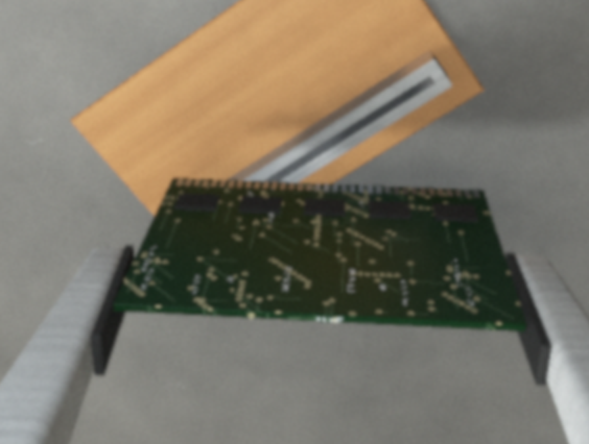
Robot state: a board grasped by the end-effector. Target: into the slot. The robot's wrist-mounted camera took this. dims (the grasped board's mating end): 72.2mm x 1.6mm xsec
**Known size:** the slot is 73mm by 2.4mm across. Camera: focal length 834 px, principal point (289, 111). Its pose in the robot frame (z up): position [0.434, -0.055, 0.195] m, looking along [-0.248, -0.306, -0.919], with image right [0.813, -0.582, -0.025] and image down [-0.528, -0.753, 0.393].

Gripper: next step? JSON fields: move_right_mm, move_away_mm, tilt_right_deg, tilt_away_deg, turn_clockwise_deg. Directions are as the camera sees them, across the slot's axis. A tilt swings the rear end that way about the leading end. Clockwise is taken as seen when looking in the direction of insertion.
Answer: {"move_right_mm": -4.6, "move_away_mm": -0.4, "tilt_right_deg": 3, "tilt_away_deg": 2, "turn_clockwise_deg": -36}
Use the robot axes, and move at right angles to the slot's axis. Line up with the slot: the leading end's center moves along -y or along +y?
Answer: +y
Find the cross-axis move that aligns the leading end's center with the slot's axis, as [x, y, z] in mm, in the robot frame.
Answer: [-3.5, 3.0, 0.0]
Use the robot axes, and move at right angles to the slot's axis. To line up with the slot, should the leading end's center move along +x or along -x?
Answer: -x
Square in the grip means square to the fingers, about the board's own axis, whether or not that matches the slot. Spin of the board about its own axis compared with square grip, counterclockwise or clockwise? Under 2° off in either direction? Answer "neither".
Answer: neither
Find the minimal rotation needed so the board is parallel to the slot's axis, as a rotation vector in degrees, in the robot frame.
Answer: [3, 1, 0]
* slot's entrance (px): (306, 158)
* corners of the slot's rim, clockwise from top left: (190, 226), (427, 77), (432, 84), (196, 232)
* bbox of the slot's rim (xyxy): [190, 77, 432, 232]
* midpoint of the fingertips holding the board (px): (318, 265)
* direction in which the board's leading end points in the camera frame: [0.07, -0.36, 0.93]
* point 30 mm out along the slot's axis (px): (305, 220)
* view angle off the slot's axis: 26°
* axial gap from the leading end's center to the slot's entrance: 13.7 mm
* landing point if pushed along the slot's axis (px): (325, 159)
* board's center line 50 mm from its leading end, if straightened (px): (330, 320)
